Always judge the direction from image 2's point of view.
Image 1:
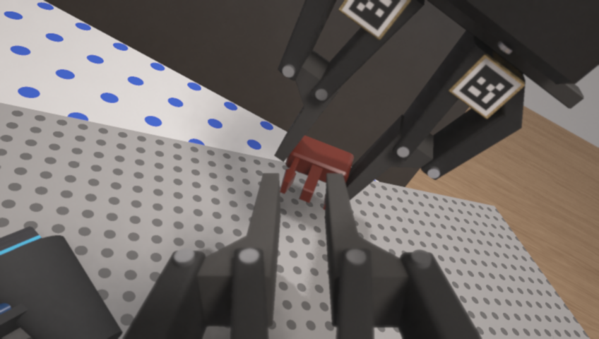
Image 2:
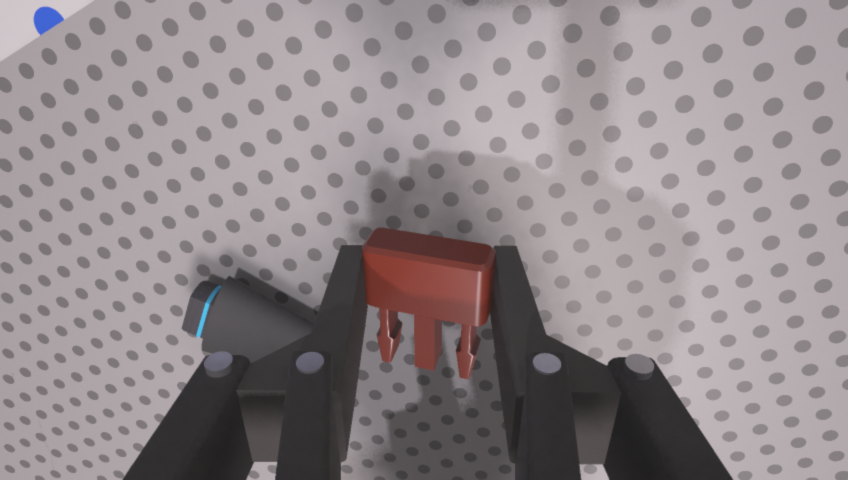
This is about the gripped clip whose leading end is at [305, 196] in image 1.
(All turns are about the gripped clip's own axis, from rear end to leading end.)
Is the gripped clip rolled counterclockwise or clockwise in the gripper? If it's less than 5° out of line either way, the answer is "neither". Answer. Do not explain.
clockwise
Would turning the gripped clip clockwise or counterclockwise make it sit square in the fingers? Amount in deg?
16° counterclockwise
